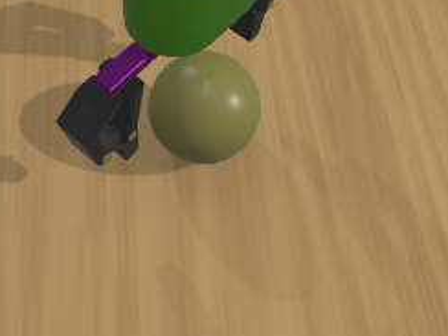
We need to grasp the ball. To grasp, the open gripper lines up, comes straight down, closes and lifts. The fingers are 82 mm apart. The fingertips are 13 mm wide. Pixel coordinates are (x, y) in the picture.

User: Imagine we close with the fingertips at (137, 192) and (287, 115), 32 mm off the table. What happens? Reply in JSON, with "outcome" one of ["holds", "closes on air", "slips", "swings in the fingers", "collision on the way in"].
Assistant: {"outcome": "slips"}
